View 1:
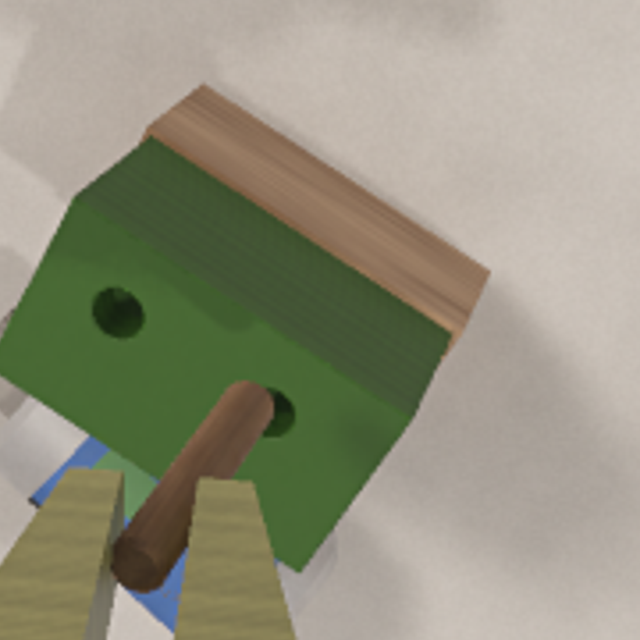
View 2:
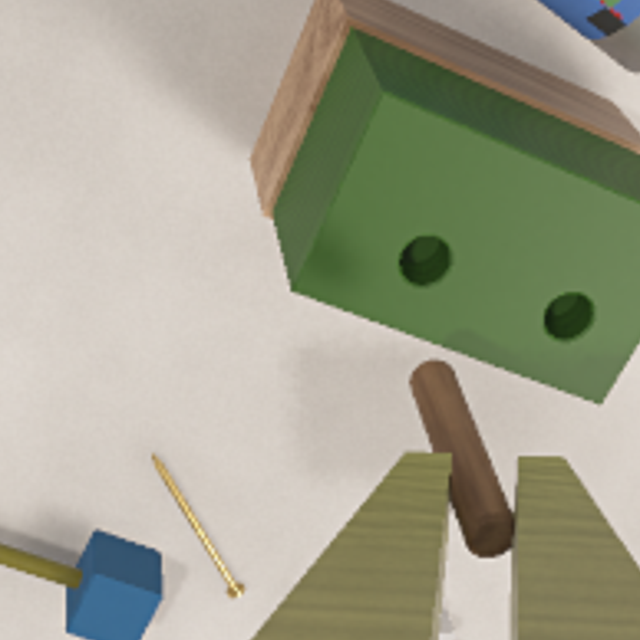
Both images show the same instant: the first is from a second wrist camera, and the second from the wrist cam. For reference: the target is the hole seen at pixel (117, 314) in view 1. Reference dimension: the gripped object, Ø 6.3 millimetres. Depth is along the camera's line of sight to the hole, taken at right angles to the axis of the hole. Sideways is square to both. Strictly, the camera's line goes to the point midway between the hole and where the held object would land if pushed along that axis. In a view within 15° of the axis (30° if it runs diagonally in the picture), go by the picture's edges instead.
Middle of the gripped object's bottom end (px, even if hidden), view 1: (250,402)
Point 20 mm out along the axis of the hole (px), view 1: (57,375)
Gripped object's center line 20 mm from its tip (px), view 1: (196,479)
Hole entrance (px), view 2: (569,317)
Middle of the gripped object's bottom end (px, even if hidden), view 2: (431,378)
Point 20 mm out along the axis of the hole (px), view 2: (606,382)
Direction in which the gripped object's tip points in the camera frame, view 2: [-0.11, -0.64, 0.76]
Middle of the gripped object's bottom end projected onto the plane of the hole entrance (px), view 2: (411,325)
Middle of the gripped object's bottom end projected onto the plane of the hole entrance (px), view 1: (286,350)
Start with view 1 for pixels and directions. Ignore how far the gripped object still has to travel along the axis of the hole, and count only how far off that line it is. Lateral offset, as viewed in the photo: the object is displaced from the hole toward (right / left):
Right
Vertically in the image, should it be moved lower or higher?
Higher
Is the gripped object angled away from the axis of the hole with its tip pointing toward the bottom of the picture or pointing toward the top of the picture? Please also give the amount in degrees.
0.0 deg
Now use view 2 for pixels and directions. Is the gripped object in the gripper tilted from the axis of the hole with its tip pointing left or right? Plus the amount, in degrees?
0.0 deg
